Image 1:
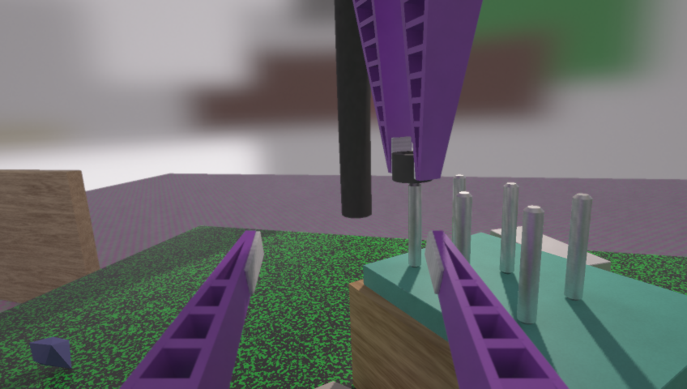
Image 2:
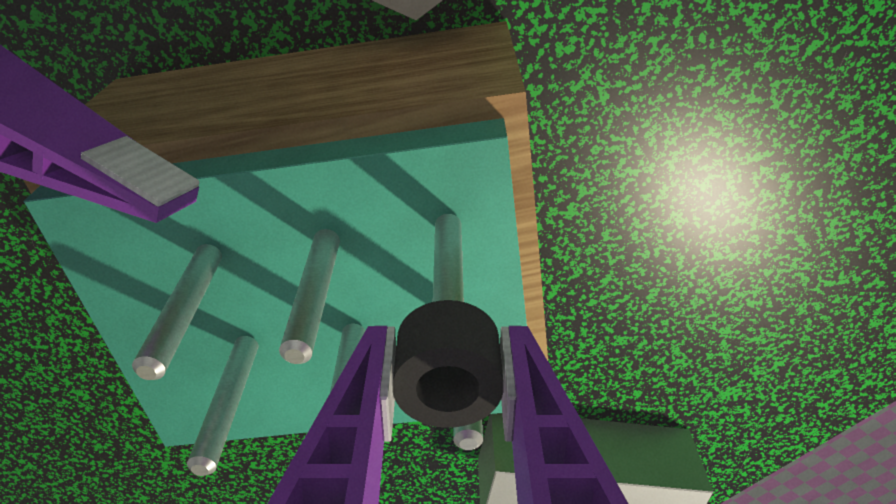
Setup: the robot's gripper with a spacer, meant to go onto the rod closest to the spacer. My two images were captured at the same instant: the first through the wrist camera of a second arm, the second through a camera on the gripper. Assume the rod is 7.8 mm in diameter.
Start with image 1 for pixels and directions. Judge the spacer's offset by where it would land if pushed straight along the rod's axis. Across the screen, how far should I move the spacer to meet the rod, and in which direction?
1.4 mm to the right

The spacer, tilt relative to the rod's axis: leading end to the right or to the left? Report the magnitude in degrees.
0 deg

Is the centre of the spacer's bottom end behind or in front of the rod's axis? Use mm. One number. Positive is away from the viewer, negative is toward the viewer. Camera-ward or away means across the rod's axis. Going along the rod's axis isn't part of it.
-1.0

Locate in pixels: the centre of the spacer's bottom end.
(412, 179)

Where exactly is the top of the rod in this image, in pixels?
(414, 182)

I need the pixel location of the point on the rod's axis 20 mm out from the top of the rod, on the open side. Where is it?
(414, 148)

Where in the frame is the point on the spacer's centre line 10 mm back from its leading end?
(412, 162)

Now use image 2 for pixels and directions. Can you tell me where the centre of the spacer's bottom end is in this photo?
(448, 339)

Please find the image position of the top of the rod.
(448, 339)

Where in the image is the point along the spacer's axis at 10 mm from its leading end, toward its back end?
(448, 370)

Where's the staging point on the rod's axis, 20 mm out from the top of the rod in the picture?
(448, 404)

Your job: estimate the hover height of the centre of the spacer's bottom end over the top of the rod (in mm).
1.9

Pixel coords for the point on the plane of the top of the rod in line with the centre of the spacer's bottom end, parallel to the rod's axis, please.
(448, 333)

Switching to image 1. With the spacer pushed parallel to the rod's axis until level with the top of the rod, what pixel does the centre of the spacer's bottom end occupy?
(412, 182)
